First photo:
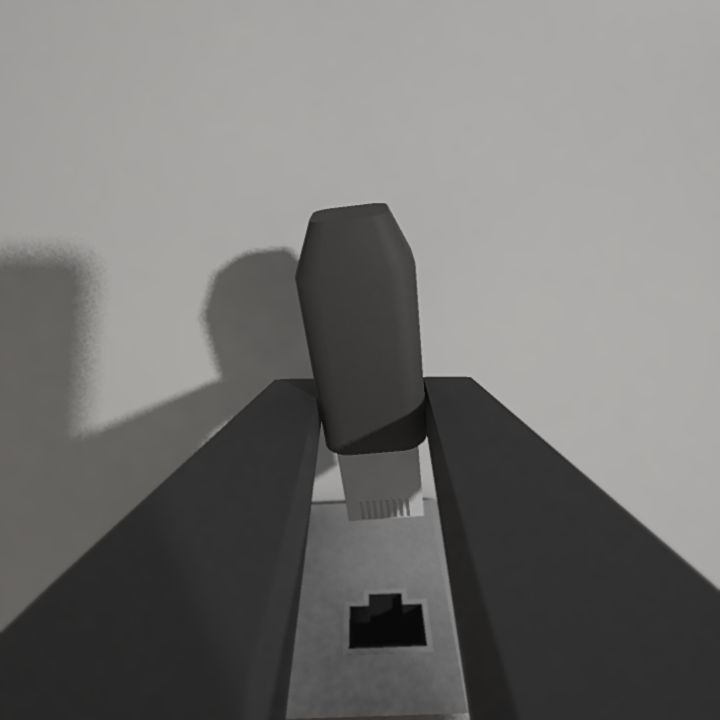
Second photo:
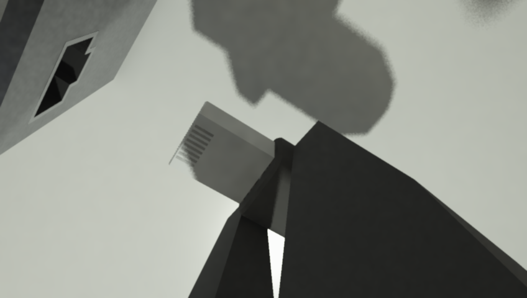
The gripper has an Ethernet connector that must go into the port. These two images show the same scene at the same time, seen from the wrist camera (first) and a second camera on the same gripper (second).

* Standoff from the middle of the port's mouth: 0.0190 m
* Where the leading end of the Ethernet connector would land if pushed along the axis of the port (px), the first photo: [388, 584]
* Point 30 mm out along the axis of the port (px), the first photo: [380, 485]
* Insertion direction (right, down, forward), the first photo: [0.05, 0.89, 0.46]
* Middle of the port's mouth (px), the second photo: [63, 76]
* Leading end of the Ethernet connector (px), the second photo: [187, 132]
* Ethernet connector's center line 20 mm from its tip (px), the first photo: [372, 398]
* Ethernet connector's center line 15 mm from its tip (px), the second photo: [258, 173]
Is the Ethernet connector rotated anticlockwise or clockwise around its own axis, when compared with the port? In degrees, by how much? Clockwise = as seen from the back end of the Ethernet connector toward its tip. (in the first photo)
Clockwise, 1 degree
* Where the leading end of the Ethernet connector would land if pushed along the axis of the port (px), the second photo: [87, 67]
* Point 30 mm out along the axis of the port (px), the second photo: [235, 184]
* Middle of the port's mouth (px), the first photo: [386, 625]
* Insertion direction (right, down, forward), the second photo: [-0.80, -0.54, -0.26]
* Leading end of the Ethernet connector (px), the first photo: [385, 504]
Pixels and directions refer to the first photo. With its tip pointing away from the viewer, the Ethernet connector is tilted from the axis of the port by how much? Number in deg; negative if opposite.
0
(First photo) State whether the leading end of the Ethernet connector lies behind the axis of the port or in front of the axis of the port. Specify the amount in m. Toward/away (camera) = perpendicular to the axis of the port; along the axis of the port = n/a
Behind, 0.0078 m
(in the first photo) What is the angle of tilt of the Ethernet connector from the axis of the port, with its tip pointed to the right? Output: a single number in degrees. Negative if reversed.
4
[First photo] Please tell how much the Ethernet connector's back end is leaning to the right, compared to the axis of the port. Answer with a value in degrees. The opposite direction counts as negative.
-4
